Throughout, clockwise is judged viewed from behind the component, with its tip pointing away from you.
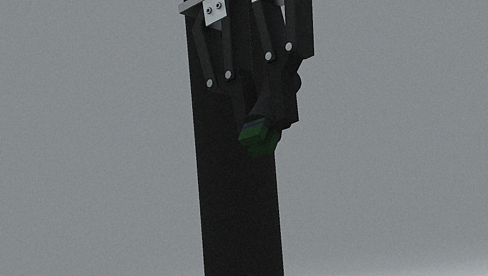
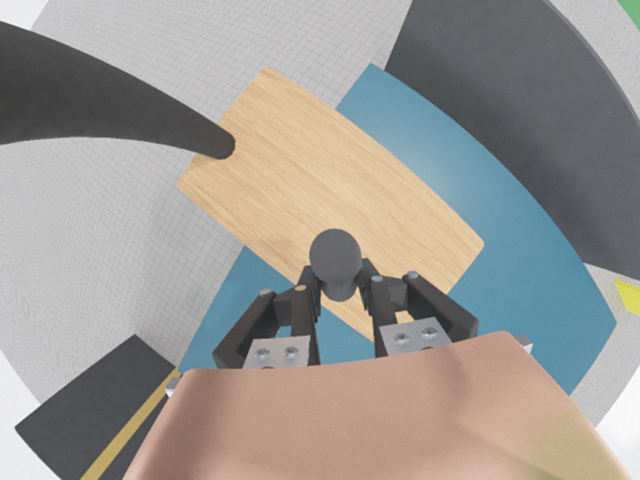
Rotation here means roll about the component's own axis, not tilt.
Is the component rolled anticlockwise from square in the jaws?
Yes
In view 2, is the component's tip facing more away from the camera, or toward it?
Away
